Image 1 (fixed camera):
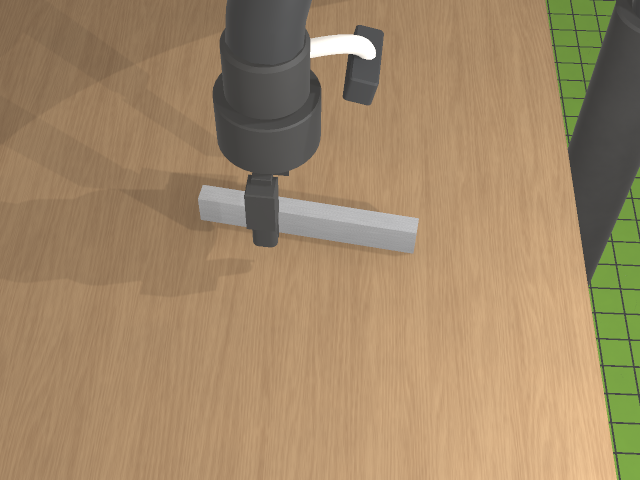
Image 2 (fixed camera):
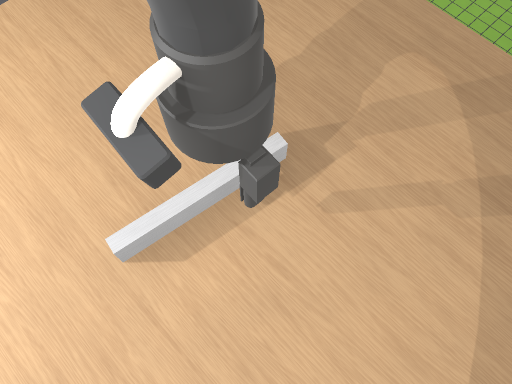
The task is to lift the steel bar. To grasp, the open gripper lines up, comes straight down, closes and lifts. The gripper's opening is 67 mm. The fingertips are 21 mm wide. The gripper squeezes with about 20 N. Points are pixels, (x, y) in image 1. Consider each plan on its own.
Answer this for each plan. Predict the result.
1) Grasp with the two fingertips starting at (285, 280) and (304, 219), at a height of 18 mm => A finger hits the steel bar on the way in.
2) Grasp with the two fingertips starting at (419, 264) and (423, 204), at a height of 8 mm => It swings in the fingers, since they grip too far from its center of mass.
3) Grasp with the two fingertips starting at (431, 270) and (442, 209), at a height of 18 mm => The fingers miss it, and close on air.
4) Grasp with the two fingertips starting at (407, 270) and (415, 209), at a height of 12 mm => It swings in the fingers, since they grip too far from its center of mass.
